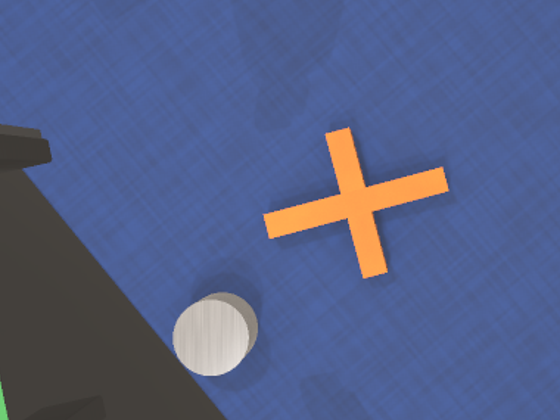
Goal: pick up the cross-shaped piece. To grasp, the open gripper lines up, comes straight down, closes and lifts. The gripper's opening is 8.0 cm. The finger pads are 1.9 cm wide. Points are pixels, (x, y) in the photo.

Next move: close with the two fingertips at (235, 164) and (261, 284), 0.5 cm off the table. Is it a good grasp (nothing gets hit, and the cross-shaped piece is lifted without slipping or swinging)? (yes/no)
no
